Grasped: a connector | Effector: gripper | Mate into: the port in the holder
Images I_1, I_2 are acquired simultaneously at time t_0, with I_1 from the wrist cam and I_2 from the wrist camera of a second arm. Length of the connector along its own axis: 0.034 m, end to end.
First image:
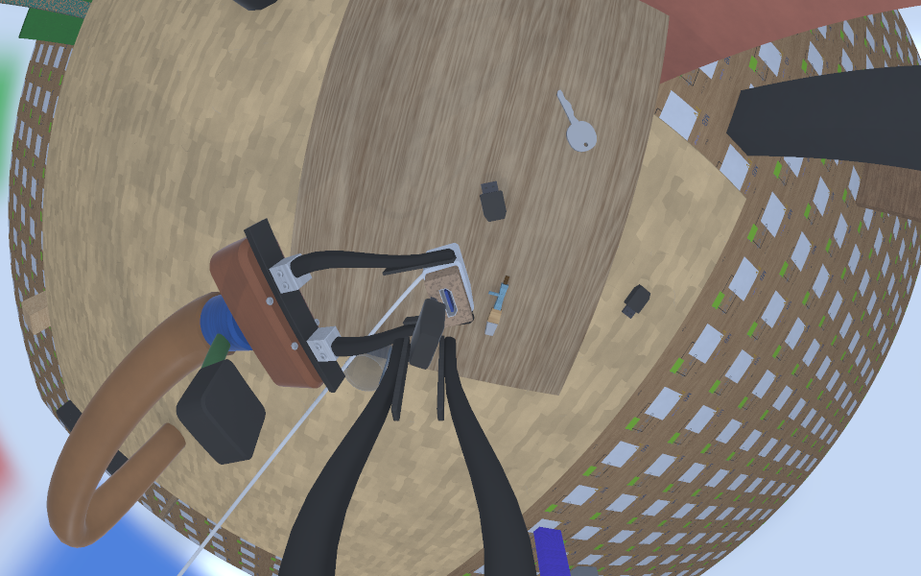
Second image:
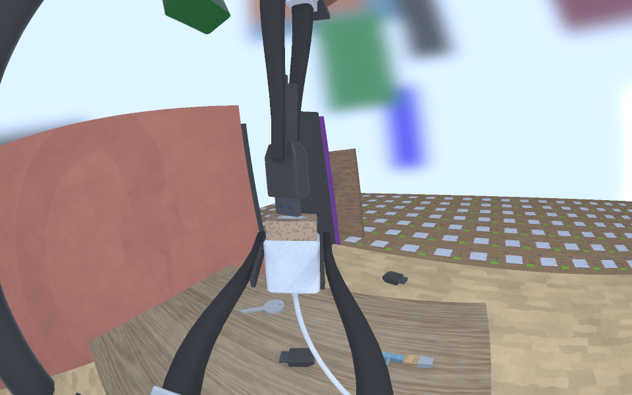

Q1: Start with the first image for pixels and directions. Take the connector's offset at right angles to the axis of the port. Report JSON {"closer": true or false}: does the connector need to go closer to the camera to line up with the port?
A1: {"closer": true}
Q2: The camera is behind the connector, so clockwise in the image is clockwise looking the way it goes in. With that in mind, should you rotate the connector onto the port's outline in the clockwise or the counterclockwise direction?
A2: Rotate it in the counterclockwise direction.
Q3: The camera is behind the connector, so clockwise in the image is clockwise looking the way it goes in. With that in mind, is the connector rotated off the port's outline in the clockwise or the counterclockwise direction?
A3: It's rotated off in the clockwise direction.
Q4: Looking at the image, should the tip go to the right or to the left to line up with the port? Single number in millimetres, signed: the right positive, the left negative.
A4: 8.3
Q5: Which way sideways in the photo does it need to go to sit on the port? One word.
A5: right
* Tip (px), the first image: [430, 311]
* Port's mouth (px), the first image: [449, 302]
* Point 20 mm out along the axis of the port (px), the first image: [449, 325]
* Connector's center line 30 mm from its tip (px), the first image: [424, 346]
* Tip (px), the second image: [289, 214]
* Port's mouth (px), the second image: [292, 217]
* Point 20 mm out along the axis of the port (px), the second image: [291, 178]
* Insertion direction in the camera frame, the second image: [0.00, 0.99, 0.17]
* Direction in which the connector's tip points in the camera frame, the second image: [0.06, 0.98, 0.19]
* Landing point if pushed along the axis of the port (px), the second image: [290, 221]
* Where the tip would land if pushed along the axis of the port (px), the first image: [430, 307]
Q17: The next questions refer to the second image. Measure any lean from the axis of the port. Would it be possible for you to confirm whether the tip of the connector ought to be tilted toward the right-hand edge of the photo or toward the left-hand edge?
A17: It ought to be tilted toward the left-hand edge.
